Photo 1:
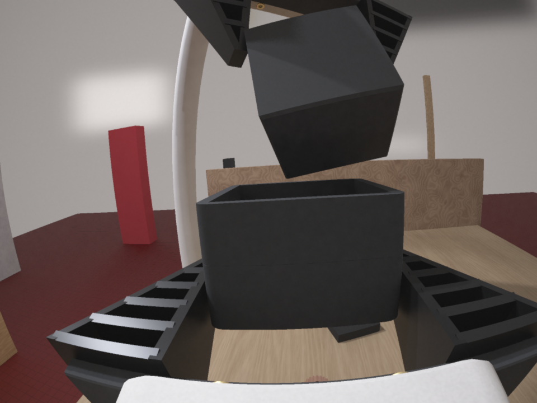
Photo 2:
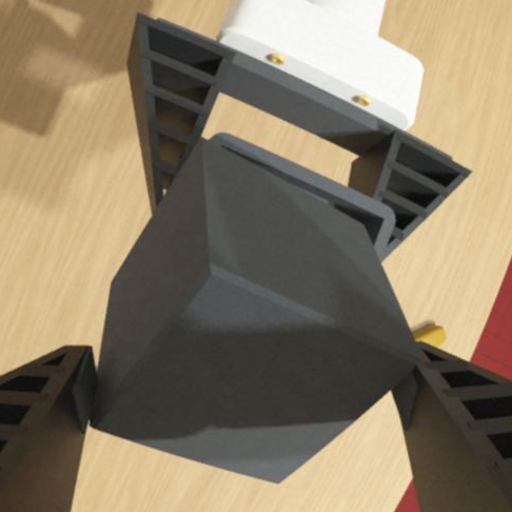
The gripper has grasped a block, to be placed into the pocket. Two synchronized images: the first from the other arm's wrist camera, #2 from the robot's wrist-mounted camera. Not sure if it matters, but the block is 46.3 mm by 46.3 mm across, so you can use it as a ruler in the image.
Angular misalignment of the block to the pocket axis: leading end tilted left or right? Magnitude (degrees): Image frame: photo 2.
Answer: Right, 4°

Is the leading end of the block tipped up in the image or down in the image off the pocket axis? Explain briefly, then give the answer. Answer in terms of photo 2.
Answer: Leading end at (234, 251)
30 mm back along its center line: (245, 335)
If it were straight, that would be at (260, 265)
The difference has a component of 73.5 px down in the image
At about 4.87 px/mm, that's 73.5 / 4.87 = 15.1 mm
Its back end leans asin(15.1 / 30) = 30° that way, so its leading end points up in the image
Answer: Up

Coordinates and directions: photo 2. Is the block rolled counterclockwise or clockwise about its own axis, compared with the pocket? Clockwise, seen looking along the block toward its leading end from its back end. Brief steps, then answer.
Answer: Across its leading end, its midline runs from (156, 214) to (305, 285)
Matched to the pocket, that would run from (152, 221) to (310, 279)
So it's rolled about 6° clockwise
Answer: Clockwise

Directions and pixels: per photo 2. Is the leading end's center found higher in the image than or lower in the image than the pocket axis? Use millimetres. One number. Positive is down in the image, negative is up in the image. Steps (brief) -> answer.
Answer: Leading end at (234, 251), pocket at (271, 269)
Gap along the axis ≈ 16.6 mm
Pushed straight in, it lands at (224, 246)
Its miss has a component of 23.3 px up in the image
Scale that way ≈ 3.55 px/mm
Offset = 23.3 / 3.55 = 6.6 mm
Answer: -6.6

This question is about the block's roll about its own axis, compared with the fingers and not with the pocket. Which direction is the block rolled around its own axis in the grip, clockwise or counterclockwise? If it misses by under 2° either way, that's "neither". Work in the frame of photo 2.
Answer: Clockwise
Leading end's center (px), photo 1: (336, 140)
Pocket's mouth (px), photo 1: (298, 187)
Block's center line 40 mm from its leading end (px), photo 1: (311, 66)
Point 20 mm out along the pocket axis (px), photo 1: (295, 133)
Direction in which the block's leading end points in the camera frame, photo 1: [0.15, 0.92, -0.38]
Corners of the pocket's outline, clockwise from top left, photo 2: (221, 145), (384, 218), (315, 382), (149, 321)
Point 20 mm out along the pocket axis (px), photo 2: (290, 278)
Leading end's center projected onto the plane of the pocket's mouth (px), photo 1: (339, 185)
